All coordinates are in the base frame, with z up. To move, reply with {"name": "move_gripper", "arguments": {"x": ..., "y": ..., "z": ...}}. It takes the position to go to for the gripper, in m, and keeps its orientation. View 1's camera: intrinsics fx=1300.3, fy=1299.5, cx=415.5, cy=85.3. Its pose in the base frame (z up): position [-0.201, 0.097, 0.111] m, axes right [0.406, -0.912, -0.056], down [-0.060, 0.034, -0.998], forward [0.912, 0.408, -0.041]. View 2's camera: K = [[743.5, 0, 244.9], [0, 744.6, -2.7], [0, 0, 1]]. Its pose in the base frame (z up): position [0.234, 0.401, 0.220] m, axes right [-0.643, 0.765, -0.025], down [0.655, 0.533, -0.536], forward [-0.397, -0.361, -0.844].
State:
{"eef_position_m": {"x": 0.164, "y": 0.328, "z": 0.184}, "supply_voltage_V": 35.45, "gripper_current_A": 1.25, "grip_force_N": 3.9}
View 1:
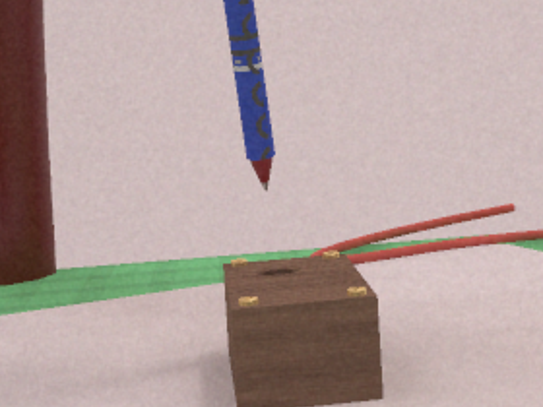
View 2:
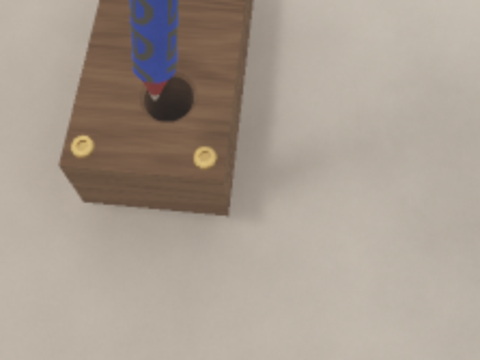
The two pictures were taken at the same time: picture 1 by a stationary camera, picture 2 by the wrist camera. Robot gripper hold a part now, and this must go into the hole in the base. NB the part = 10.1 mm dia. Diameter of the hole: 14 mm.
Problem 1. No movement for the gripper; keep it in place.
{"name": "move_gripper", "arguments": {"x": 0.164, "y": 0.328, "z": 0.184}}
